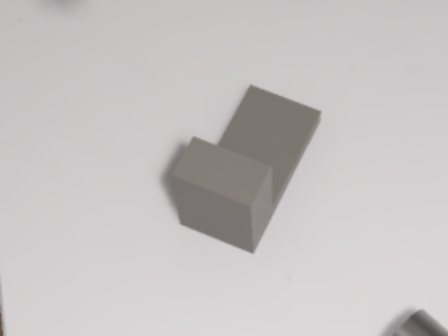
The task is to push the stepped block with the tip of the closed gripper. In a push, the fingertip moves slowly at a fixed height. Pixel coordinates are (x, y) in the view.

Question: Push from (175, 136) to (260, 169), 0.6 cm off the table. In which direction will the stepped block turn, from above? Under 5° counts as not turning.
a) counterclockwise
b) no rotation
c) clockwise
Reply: c
